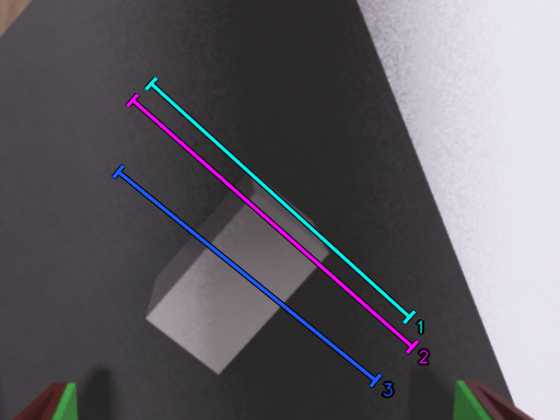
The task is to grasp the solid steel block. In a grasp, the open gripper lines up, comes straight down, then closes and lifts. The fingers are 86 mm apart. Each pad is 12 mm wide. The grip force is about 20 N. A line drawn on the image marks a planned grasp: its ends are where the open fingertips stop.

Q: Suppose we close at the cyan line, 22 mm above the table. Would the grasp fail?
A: No.
